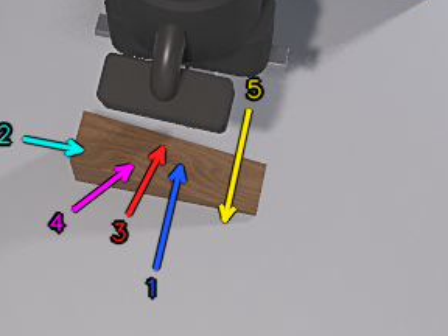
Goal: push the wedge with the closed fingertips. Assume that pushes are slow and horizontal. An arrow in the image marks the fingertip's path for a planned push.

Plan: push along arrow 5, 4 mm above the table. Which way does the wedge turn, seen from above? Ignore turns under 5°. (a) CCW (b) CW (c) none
b
